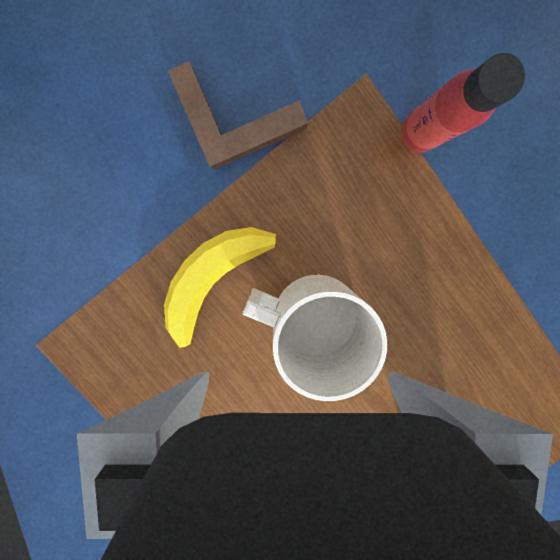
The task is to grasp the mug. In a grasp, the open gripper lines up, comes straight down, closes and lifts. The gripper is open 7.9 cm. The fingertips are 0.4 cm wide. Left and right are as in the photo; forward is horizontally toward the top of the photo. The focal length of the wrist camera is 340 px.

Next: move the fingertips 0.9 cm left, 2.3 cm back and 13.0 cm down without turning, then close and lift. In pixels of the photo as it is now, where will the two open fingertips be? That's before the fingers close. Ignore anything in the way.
(229, 334) and (325, 335)

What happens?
It's held firmly, and lifts cleanly.

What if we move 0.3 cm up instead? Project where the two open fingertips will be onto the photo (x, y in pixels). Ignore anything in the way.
(207, 379) and (390, 380)

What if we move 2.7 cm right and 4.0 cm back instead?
(270, 459) and (442, 460)

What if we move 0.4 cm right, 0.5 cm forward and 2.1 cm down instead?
(225, 348) and (383, 348)

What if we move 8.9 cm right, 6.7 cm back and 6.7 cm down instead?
(365, 427) and (483, 427)
